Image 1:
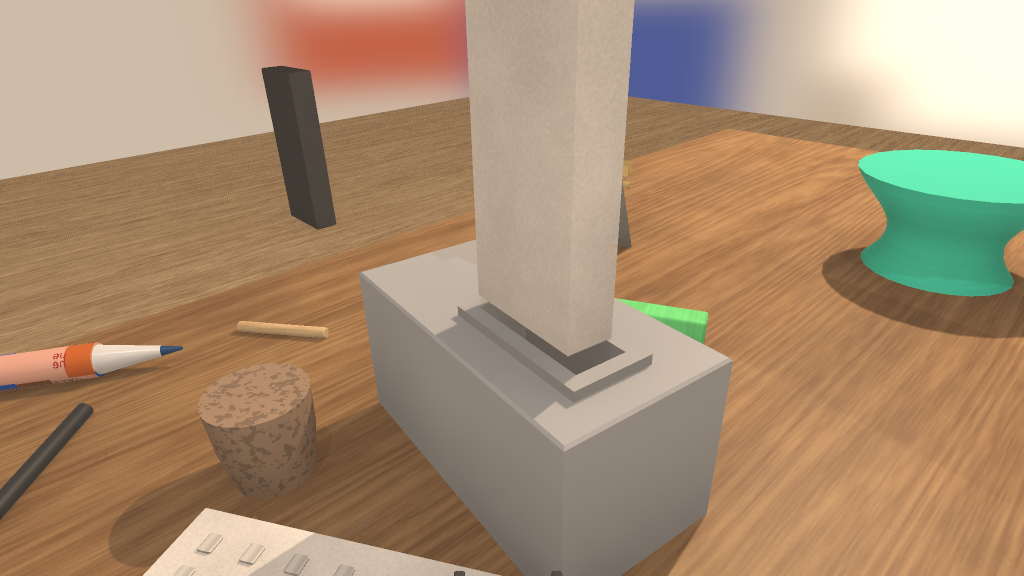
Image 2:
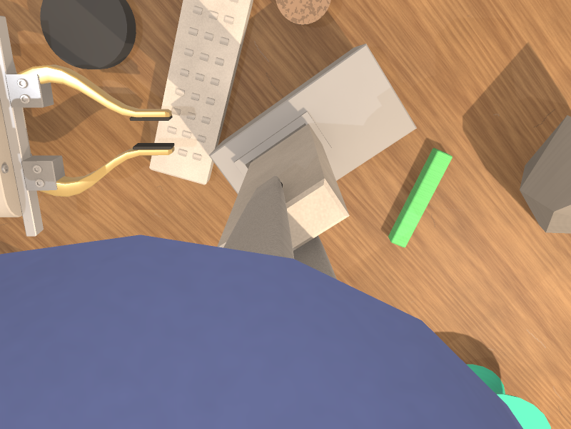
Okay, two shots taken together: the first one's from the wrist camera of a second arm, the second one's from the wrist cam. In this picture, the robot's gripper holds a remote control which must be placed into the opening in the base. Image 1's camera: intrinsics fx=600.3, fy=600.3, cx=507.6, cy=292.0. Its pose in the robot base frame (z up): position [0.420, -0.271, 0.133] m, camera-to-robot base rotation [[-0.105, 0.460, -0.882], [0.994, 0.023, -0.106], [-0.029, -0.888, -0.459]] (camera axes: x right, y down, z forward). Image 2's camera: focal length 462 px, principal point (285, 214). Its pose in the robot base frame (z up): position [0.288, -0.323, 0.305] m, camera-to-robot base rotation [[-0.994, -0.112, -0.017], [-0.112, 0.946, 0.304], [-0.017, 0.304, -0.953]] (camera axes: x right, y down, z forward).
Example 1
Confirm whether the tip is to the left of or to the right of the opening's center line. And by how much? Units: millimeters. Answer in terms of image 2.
right, 2 mm

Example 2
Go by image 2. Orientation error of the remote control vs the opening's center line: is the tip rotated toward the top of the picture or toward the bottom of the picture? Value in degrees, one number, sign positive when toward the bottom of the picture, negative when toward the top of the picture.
-1

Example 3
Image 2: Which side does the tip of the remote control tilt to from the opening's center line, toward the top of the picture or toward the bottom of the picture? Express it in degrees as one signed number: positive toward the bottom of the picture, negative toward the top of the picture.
-1

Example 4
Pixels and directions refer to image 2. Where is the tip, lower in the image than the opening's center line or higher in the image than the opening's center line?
higher

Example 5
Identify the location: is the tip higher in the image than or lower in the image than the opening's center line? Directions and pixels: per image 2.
higher

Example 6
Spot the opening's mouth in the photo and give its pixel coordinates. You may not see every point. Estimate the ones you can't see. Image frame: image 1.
(547, 328)

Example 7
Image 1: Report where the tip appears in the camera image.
(540, 318)

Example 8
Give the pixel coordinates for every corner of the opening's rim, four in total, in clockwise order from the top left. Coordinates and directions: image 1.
(479, 307), (525, 291), (625, 352), (576, 375)

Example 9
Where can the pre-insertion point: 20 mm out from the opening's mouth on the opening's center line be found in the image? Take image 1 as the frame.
(547, 255)

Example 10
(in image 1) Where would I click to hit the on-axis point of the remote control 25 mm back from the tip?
(540, 226)

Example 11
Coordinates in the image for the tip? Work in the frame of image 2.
(286, 153)

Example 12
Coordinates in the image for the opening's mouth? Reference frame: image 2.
(282, 155)

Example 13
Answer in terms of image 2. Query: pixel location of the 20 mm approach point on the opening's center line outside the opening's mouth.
(281, 163)

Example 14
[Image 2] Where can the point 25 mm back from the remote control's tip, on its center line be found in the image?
(285, 162)

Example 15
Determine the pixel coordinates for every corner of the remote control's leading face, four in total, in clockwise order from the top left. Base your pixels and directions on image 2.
(253, 163), (307, 126), (319, 143), (265, 179)

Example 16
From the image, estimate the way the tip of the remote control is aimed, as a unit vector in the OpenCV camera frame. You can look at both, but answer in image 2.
[0.01, -0.31, 0.95]

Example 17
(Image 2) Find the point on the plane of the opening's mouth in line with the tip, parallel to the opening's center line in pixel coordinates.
(286, 152)

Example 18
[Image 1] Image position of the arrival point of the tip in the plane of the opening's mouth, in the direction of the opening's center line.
(540, 324)
